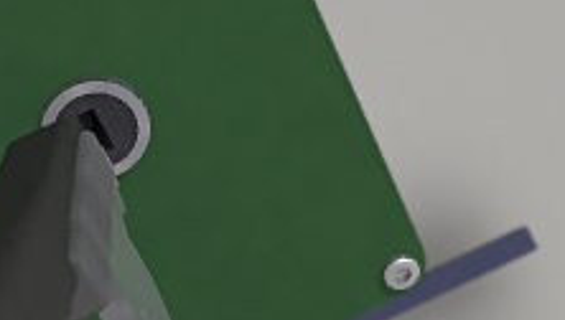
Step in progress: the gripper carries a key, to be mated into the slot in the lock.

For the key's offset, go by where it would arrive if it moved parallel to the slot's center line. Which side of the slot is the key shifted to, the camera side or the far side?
The camera side, 1.1 mm.
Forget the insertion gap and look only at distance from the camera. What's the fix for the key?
Move it away from the camera.
